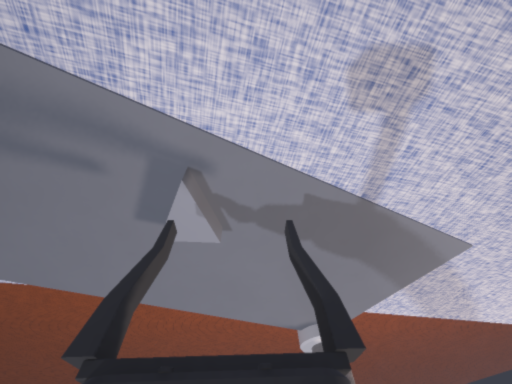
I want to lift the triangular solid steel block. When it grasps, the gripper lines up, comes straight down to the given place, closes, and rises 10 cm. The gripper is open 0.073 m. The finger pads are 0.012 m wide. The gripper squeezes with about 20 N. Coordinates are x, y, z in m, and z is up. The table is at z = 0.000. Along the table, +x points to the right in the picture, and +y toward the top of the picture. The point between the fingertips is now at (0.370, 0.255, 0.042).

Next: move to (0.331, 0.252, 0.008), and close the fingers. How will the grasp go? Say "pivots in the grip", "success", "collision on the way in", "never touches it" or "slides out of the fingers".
success

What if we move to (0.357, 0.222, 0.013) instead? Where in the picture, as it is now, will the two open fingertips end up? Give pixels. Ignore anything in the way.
(178, 228) and (262, 228)

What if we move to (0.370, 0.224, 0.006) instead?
(194, 221) and (276, 220)

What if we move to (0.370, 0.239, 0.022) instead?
(187, 221) and (279, 221)

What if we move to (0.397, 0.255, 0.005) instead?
(222, 192) and (311, 192)

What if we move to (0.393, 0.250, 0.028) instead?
(214, 217) and (312, 217)
